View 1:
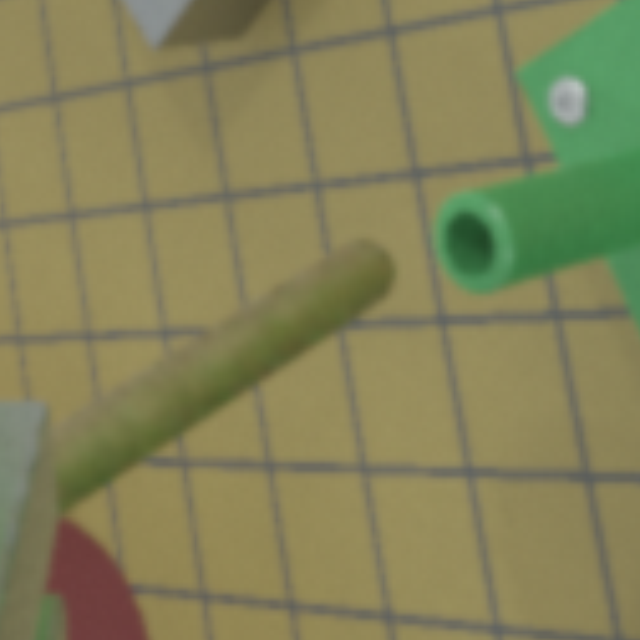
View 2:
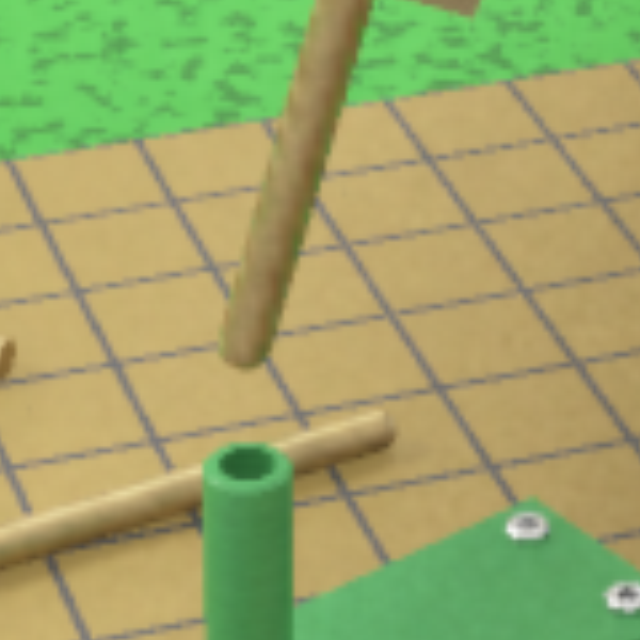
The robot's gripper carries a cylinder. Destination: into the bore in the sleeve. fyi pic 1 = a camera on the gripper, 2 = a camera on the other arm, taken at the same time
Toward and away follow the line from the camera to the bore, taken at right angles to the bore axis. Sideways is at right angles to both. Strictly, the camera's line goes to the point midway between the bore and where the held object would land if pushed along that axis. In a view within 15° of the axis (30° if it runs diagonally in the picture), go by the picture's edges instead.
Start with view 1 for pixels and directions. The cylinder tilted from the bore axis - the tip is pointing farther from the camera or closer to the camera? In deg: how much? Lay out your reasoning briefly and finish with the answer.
If it were straight, the cylinder would be seen about 44° from end-on
It's seen about 51° from end-on
Its rear end leans 51 - 44 = 7° farther from the camera, so its tip points closer to the camera
=> closer, 7°
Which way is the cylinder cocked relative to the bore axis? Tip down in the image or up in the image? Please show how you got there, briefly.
Tip at [383, 259]
20 mm back along its center line: [176, 393]
If it were straight, that would be at [172, 317]
The difference has a component of 74.3 px down in the image
At about 16.5 px/mm, that's 74.3 / 16.5 = 4.5 mm
Its rear end leans asin(4.5 / 20) = 13° that way, so its tip points up in the image
=> up
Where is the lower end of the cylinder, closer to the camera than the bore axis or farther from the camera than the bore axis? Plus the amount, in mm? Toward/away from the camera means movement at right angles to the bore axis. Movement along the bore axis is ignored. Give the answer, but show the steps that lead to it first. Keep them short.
View 1: tip at [383, 259], bore at [469, 244]
View 2: tip at [238, 365], bore at [247, 464]
Let g be the gap along the axis, d the offset away from view 1's camera, and s the offset downward in view 1
s ≈ -0.6 mm
In view 1 it looks 6.2 mm out along the axis: 0.66 g + 0.75 d = 6.2
In view 2 it looks 8.2 mm out along the axis: 0.83 g - 0.5 d + 0.23 s = 8.2
Solving: g = 9.8 mm, d = -0.4 mm
=> closer, 0.4 mm
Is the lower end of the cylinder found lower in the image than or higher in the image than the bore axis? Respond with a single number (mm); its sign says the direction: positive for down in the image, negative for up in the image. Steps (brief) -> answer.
Tip at [383, 259], bore at [469, 244]
Gap along the axis ≈ 9.8 mm
Pushed straight in, it lands at [470, 235]
Its miss has a component of 7.8 px up in the image
Scale that way ≈ 13.87 px/mm
Offset = 7.8 / 13.87 = 0.6 mm
=> -0.6
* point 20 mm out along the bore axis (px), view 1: [280, 297]
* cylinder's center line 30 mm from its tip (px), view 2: [328, 57]
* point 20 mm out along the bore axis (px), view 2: [245, 260]
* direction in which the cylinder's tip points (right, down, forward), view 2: [-0.26, 0.89, 0.37]
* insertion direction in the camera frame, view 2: [-0.01, 0.92, 0.40]
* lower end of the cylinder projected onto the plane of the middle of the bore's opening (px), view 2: [239, 463]
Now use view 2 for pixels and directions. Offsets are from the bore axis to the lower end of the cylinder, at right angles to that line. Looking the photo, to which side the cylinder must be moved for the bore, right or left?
Right
